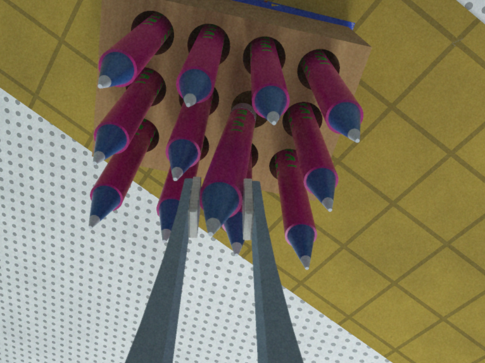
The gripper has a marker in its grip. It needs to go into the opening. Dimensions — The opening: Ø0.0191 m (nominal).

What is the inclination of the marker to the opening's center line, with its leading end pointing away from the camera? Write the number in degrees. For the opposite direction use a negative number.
6
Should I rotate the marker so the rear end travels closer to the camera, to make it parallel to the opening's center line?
no
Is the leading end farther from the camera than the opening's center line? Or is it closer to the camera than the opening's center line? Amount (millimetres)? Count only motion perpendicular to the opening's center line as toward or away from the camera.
1.9 mm farther
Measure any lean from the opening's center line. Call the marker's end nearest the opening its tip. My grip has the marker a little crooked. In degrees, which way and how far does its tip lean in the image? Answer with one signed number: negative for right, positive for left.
-4°
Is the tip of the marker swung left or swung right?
It's swung right.
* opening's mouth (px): [251, 109]
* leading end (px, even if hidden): [243, 115]
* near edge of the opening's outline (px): [251, 90]
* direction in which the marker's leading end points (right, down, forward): [0.10, -0.37, 0.92]
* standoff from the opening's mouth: 2.0 mm
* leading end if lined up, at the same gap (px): [251, 111]
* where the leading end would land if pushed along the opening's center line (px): [243, 113]
